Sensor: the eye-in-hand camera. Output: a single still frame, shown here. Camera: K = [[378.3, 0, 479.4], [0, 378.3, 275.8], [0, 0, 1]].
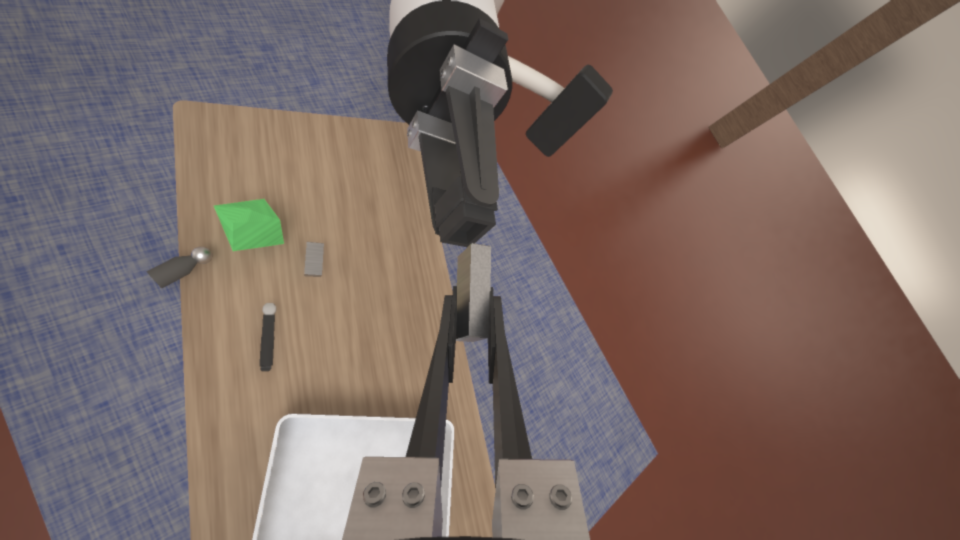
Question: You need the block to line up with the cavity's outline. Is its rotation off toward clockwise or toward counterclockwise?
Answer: It's off toward counterclockwise.

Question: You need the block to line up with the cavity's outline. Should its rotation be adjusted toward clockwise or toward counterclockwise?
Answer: It should be adjusted toward clockwise.

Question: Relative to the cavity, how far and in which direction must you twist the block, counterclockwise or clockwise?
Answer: Twist it 11° clockwise.

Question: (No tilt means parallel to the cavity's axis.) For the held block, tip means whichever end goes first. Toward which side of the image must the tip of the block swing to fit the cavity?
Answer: Left

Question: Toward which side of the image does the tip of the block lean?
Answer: Right

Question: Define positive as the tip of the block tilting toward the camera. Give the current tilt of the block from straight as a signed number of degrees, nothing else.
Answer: 7

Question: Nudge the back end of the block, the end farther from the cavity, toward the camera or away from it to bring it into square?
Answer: Toward the camera

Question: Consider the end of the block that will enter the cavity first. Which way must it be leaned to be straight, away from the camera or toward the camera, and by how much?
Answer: Away from the camera, 7°

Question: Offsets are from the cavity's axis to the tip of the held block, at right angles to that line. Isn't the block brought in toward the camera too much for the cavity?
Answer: Yes

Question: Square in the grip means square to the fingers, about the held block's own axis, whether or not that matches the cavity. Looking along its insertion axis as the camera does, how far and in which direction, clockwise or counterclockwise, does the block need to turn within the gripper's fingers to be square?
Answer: It needs to turn 20° counterclockwise in the fingers.
